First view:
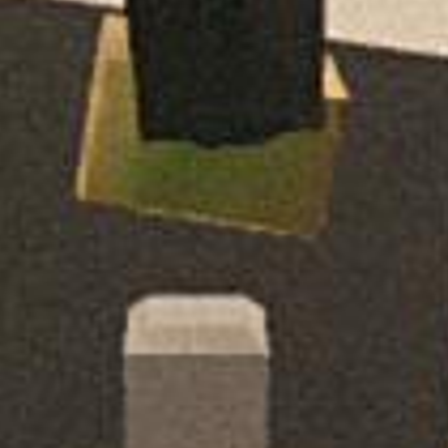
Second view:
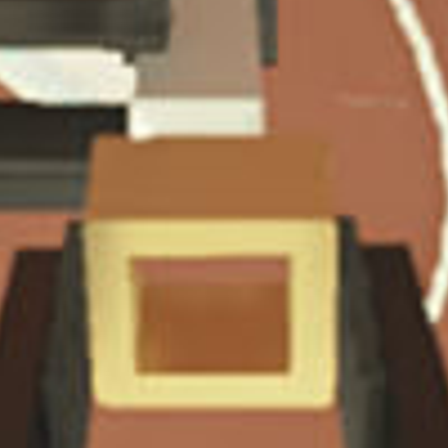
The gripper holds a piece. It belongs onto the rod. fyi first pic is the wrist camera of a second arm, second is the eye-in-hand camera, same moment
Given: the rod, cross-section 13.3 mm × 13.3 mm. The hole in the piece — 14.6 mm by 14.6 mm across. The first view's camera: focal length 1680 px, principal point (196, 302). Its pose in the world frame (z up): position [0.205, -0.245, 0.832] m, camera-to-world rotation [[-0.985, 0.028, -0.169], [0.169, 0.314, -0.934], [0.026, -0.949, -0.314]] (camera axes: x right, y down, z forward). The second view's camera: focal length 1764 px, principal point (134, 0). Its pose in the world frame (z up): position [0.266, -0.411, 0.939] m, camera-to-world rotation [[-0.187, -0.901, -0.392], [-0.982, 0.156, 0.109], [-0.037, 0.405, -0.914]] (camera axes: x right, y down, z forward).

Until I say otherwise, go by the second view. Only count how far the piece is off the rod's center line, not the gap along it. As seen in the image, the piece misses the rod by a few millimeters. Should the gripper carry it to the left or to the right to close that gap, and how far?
To the left, 1.6 mm
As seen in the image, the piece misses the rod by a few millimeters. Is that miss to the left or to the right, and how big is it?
To the right, 1.6 mm
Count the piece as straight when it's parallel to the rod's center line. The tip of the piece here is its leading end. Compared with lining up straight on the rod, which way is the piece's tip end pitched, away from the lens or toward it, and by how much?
Toward the lens, 9.8°
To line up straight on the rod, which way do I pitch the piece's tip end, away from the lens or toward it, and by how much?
Away from the lens, 9.8°
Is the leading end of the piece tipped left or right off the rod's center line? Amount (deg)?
right, 0.8°
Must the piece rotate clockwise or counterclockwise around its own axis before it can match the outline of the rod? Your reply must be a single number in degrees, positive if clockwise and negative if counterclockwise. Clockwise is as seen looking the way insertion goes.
1.0
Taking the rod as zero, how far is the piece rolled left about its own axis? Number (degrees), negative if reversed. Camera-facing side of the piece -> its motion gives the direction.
1.0
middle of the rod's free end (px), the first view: (196, 310)
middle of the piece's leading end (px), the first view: (196, 187)
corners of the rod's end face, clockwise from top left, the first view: (149, 295), (243, 295), (246, 326), (146, 326)
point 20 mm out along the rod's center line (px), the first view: (196, 104)
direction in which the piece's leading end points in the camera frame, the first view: [-0.17, 0.93, 0.32]
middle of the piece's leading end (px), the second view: (213, 225)
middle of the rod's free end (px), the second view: (197, 168)
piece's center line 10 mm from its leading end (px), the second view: (211, 295)
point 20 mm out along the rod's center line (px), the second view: (196, 270)
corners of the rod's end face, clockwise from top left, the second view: (151, 127), (242, 127), (242, 208), (152, 208)
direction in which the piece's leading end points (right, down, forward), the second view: [0.05, -0.53, 0.85]
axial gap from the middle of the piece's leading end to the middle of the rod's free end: 11.7 mm
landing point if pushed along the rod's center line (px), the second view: (212, 168)
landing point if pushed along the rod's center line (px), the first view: (196, 305)
